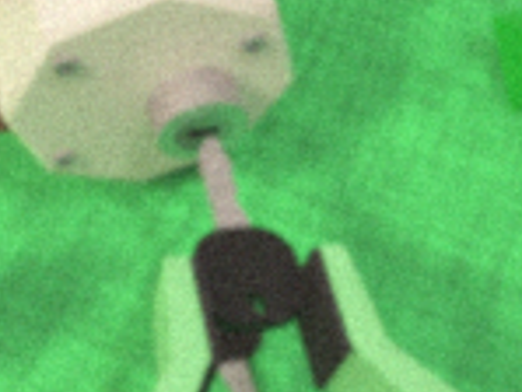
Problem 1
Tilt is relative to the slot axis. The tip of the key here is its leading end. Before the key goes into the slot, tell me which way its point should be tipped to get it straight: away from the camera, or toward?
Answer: Toward
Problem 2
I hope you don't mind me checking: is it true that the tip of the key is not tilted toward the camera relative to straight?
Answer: Yes
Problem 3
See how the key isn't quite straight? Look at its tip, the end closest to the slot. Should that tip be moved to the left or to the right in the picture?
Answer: Left
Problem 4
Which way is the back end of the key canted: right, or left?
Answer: It's canted left.
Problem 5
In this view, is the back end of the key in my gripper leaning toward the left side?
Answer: Yes
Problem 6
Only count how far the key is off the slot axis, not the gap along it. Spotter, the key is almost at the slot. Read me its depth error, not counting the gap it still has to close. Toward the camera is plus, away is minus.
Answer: +2.2 mm
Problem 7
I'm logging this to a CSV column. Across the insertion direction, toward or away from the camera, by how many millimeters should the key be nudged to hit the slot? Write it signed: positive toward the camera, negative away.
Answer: -2.2
